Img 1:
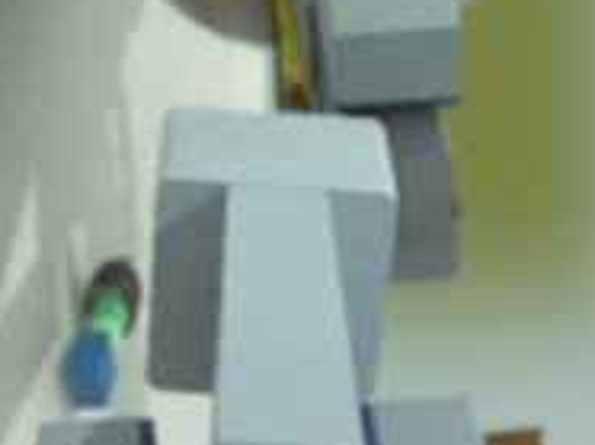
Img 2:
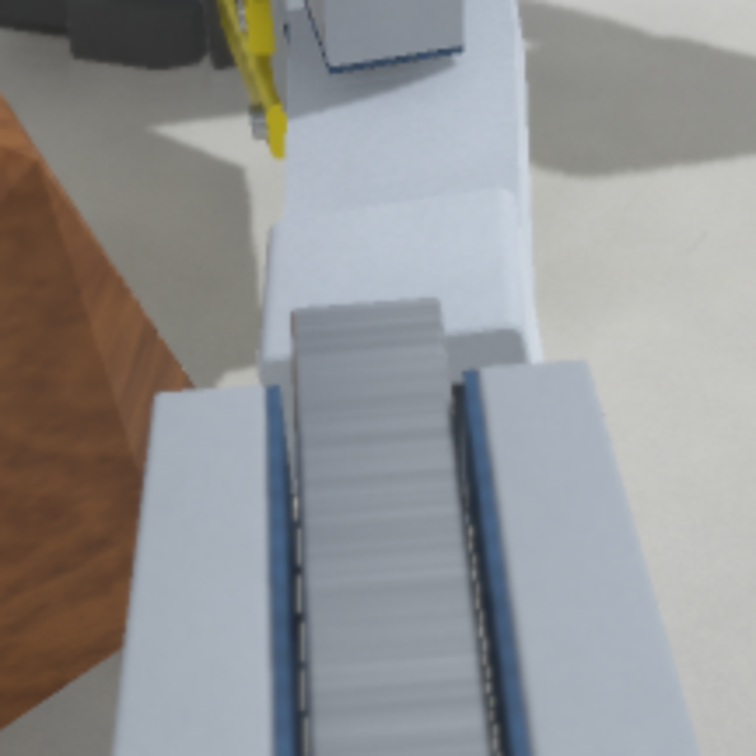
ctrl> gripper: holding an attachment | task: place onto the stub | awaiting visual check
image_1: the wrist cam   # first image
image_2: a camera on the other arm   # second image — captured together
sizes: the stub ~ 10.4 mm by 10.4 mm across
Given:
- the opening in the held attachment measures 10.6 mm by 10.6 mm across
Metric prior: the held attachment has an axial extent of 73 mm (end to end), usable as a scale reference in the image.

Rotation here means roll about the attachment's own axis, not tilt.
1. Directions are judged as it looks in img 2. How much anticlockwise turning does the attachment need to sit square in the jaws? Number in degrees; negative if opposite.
-8
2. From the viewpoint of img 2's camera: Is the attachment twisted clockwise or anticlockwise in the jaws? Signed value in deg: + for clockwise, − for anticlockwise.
-8
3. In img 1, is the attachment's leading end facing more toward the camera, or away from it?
Away
